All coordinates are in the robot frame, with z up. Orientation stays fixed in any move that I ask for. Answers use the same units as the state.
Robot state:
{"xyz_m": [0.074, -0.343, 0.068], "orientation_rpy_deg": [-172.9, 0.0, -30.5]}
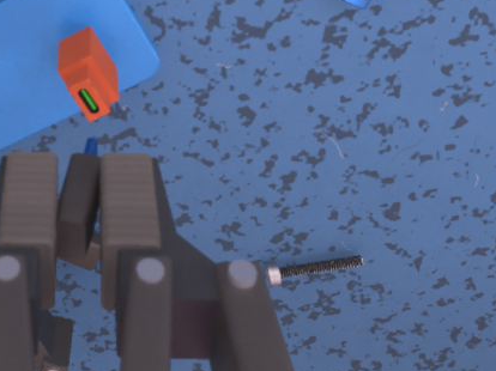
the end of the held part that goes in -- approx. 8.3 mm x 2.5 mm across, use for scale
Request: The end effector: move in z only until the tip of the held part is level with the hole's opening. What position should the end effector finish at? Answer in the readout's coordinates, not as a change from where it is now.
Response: [0.074, -0.343, 0.036]

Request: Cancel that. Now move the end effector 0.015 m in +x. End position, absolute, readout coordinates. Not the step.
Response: [0.089, -0.343, 0.068]

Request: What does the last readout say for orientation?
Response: [-172.9, 0.0, -30.5]
